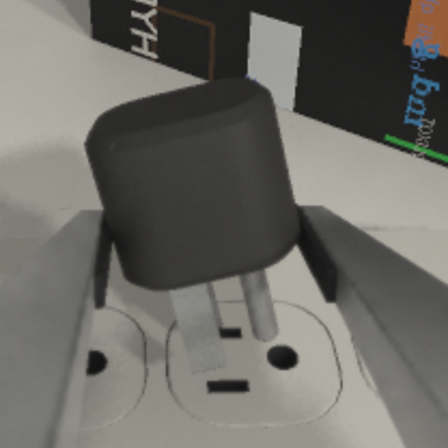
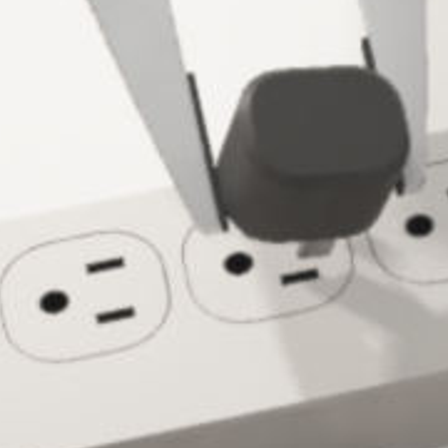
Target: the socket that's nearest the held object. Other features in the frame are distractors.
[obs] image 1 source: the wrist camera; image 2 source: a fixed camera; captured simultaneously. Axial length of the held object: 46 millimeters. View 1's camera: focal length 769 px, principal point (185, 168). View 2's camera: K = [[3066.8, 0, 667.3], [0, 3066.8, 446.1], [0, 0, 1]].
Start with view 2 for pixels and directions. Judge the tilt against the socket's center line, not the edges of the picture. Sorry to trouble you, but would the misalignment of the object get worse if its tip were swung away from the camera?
Yes
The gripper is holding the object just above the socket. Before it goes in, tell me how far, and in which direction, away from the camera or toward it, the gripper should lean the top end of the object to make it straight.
16 degrees, away from the camera
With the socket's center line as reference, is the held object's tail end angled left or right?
Right
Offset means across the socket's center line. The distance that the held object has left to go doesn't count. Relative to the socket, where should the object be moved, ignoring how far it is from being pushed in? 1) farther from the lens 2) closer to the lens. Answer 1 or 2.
2
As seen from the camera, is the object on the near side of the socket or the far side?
far
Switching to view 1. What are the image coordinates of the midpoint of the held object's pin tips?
(235, 342)
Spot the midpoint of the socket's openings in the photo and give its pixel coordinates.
(251, 358)
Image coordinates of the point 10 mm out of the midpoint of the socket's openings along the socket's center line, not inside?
(255, 321)
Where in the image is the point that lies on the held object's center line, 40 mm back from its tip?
(183, 139)
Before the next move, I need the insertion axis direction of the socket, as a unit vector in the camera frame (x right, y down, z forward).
[-0.01, 0.81, 0.59]
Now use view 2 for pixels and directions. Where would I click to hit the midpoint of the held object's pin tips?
(280, 227)
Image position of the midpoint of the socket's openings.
(267, 257)
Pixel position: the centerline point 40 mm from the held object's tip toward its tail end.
(320, 136)
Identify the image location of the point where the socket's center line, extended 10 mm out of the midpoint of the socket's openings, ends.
(262, 225)
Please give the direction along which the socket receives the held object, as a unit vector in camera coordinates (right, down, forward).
[0.01, 0.57, 0.82]
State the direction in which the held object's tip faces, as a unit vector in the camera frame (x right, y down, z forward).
[-0.29, 0.36, 0.89]
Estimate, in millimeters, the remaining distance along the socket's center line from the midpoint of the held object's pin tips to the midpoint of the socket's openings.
6.3 mm
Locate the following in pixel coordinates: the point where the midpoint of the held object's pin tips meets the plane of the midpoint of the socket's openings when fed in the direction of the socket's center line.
(284, 247)
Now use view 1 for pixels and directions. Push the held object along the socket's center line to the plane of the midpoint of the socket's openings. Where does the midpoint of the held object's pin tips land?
(233, 365)
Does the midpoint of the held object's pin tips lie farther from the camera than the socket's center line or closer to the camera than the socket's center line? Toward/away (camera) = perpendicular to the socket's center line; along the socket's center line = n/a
Closer
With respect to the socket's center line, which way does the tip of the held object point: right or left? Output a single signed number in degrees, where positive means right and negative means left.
16
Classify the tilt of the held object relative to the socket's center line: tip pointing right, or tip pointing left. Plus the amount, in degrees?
Right, 16°
